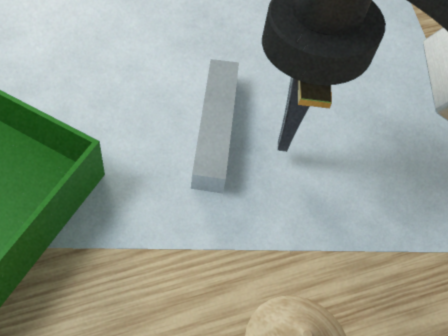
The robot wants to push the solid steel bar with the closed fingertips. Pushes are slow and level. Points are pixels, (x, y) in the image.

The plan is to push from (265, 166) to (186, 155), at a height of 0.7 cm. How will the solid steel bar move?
It slides, and turns clockwise by about 30° (seen from above).
